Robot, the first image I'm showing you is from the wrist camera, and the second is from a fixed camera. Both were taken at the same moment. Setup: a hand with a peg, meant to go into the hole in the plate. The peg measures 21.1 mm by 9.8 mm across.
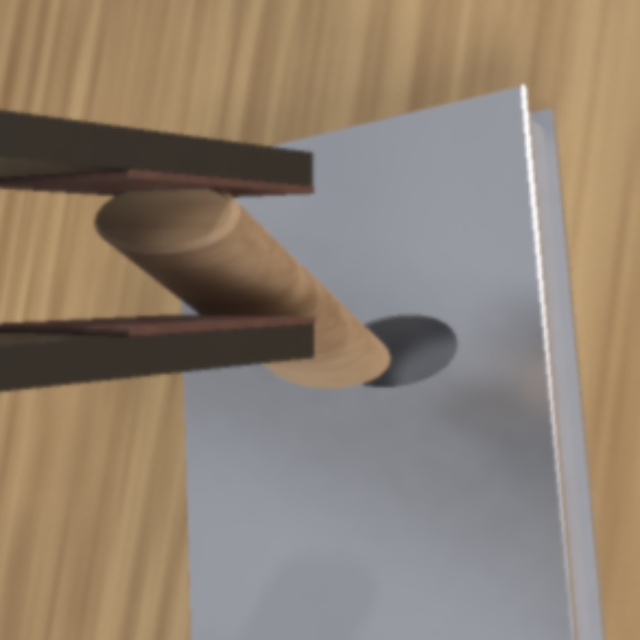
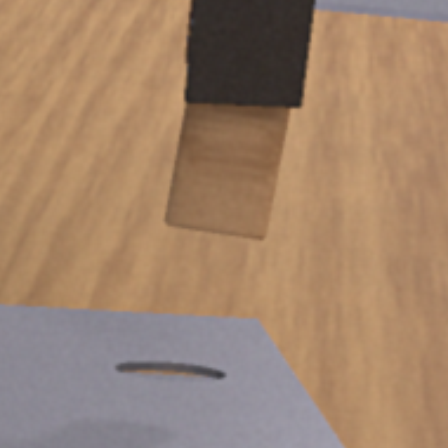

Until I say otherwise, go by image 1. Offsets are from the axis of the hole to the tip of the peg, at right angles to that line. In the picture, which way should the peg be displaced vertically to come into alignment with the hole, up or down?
Up

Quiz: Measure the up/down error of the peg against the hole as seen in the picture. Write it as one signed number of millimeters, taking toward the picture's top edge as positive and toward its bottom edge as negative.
-4.3 mm

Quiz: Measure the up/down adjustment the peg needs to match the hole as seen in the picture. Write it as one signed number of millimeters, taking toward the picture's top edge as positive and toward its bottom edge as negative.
+4.3 mm

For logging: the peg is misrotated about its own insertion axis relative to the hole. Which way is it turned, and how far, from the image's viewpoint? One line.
clockwise 9 degrees

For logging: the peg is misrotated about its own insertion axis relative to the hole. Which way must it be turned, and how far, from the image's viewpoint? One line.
counterclockwise 9 degrees

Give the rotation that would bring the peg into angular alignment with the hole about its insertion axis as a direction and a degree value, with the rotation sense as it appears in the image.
anticlockwise 9 deg

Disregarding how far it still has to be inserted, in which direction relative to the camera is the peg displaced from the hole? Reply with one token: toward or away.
toward

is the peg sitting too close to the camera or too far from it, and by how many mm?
too close to the camera, 5.7 mm

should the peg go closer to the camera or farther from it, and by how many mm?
farther from the camera, 5.7 mm

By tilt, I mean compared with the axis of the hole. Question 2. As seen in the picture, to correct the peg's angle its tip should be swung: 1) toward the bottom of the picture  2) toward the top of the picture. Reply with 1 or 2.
2

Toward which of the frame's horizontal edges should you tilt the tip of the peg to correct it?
Toward the top edge

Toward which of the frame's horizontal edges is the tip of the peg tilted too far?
Toward the bottom edge
